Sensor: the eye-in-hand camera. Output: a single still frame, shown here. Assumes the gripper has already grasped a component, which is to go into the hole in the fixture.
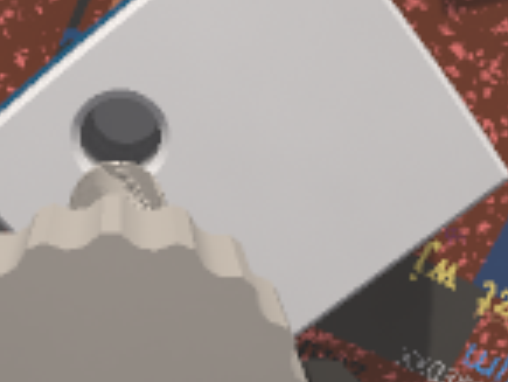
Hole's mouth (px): [119, 138]
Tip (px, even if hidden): [118, 205]
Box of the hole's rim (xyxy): [79, 98, 160, 178]
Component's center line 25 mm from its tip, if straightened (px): [110, 250]
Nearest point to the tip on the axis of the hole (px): [109, 186]
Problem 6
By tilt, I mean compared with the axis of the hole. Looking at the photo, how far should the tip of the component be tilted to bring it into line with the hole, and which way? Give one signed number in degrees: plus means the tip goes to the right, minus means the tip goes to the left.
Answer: 2°
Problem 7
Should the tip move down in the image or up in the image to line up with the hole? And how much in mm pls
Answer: Up, 3.2 mm
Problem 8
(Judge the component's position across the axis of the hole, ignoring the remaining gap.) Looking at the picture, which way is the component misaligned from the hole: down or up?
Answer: Down
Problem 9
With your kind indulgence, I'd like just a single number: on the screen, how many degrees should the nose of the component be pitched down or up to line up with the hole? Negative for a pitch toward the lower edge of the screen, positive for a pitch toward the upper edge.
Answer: -3°
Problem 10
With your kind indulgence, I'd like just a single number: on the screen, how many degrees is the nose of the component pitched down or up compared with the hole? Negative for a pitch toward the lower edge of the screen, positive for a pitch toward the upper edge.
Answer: +3°
